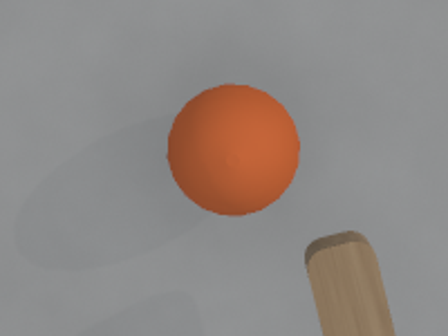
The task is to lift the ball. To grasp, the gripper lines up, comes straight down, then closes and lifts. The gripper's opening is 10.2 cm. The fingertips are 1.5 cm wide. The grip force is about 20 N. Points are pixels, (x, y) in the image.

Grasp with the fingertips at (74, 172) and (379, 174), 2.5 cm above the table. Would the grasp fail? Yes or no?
No
